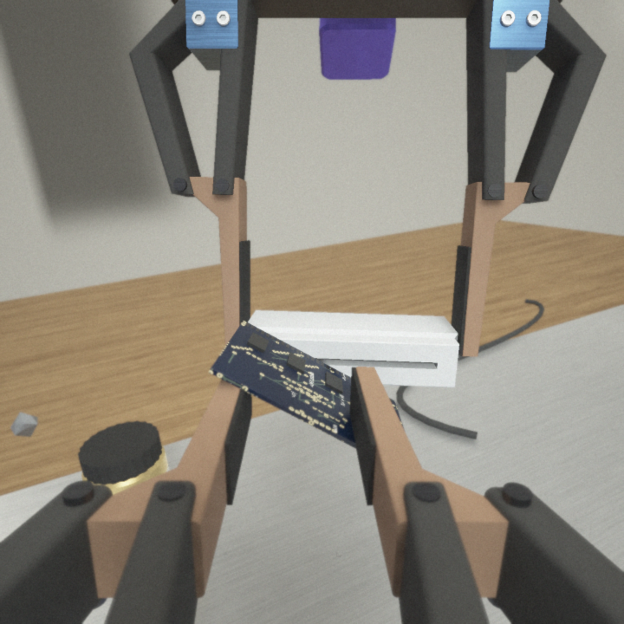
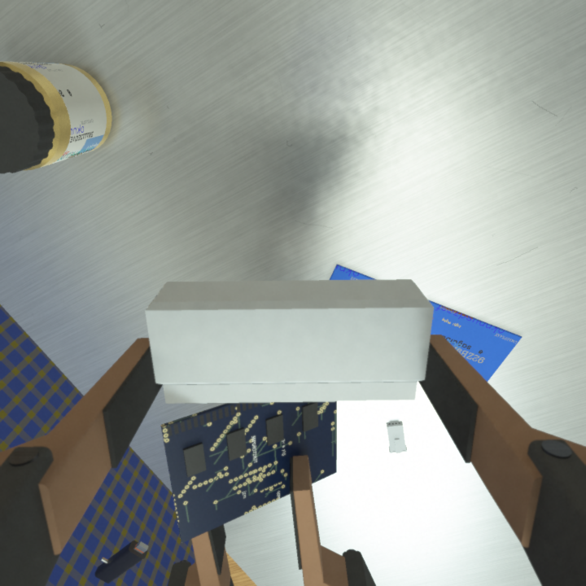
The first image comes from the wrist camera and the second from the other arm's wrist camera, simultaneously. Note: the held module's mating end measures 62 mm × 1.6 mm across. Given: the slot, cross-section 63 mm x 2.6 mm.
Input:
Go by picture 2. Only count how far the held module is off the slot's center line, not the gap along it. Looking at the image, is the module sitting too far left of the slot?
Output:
Yes
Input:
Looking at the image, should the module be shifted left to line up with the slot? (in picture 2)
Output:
No
